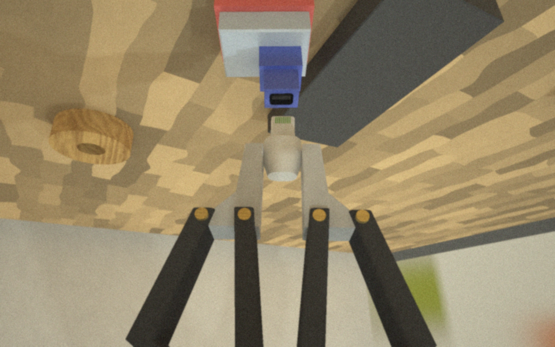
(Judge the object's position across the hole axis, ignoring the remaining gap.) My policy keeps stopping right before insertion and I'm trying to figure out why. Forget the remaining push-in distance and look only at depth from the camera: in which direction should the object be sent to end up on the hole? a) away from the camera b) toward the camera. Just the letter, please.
b
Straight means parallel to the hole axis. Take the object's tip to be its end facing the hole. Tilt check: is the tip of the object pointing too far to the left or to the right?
right
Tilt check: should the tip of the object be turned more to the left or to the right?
left
